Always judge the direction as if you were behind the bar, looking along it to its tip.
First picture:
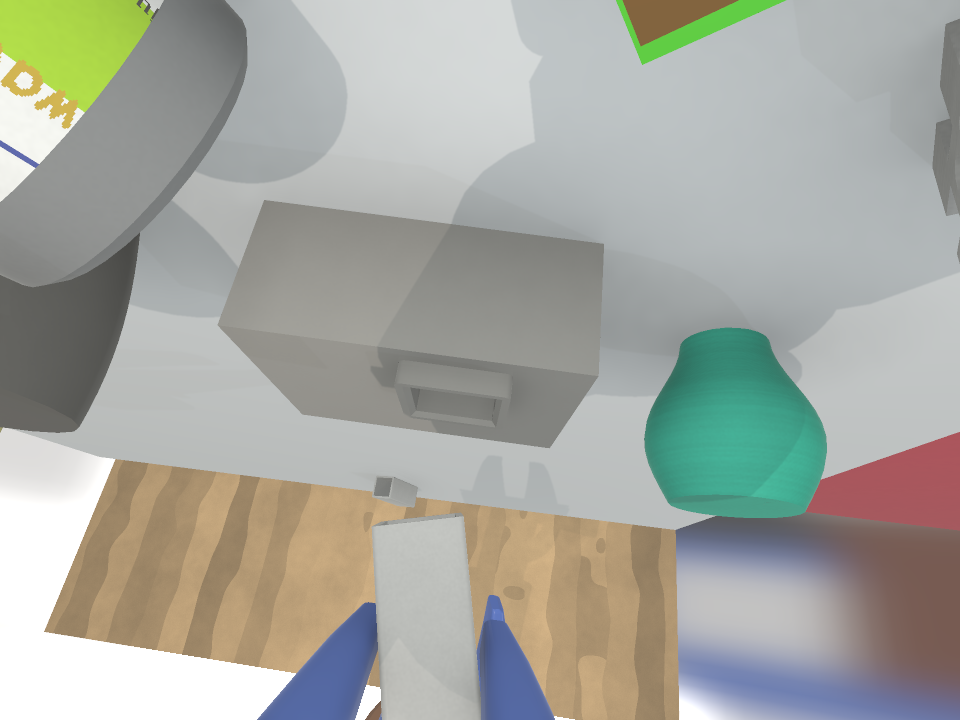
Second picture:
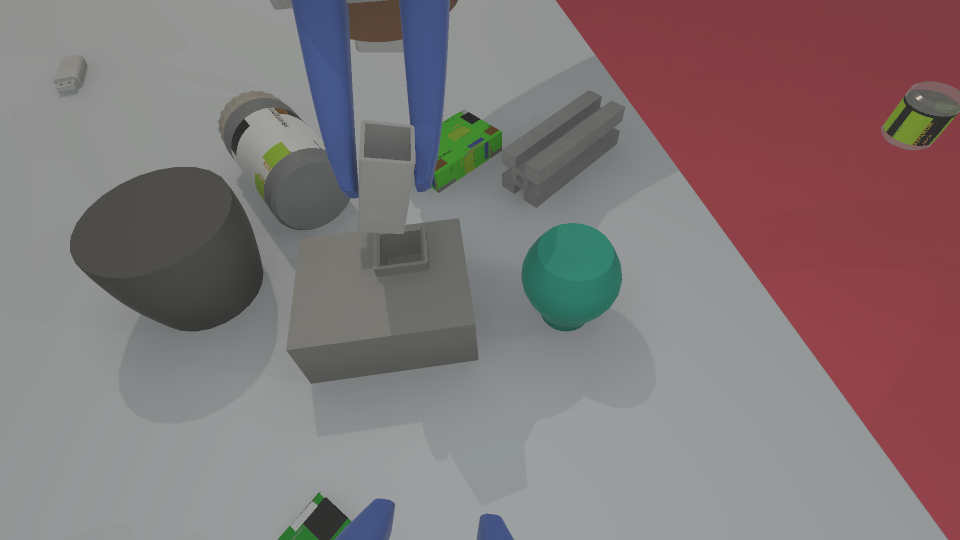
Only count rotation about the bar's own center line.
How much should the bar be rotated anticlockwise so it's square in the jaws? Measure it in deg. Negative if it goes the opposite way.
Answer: 1.1
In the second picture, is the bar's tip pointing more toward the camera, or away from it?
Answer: Away
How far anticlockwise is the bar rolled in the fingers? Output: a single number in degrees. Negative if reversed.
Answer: -1.1
